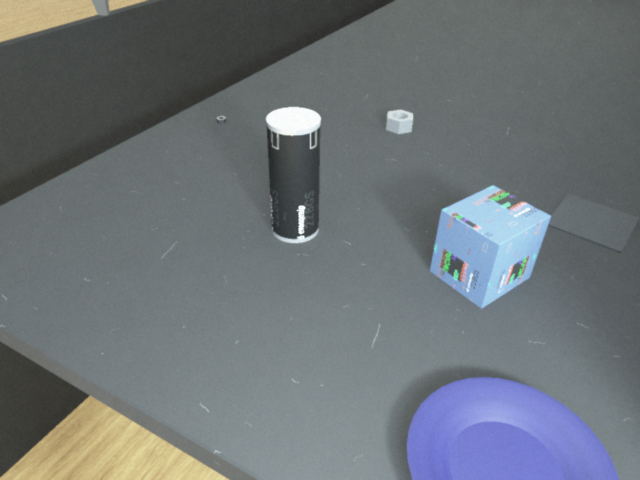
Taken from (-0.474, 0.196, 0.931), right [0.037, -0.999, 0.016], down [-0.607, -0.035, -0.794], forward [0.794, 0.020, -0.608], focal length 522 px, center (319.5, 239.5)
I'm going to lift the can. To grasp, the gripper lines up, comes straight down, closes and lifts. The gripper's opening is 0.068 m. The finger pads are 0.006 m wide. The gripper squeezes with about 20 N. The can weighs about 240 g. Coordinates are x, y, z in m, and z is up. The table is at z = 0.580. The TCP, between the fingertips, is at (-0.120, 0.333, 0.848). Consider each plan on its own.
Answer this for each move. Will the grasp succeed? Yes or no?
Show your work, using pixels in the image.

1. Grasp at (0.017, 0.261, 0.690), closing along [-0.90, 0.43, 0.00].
Open fingertips: (252, 148) and (288, 122)
Their height above the table: 0.110 m
Way in: clear.
The fingers overlap it by 0.024 m from their tips.
They meet a corner or a slope.
That's too steep for friction to hold.
Answer: No

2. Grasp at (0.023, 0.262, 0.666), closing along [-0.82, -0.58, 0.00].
Open fingertips: (257, 140) and (288, 166)
Their height above the table: 0.086 m
Way in: a finger hits the can at (284, 123).
Answer: No

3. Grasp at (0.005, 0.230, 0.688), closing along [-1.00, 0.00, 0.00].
Open fingertips: (298, 158) and (303, 127)
Their height above the table: 0.108 m
Way in: clear.
The fingers overlap it by 0.026 m from their tips.
Width at the pads: 0.051 m
Once gripped, the pads press on it about 15° from head-on.
Weight: about 240 g
Center of mass: (294, 177), 0.008 m horizontally from the middle of where it's gripped
The pads can hold that.
Answer: Yes
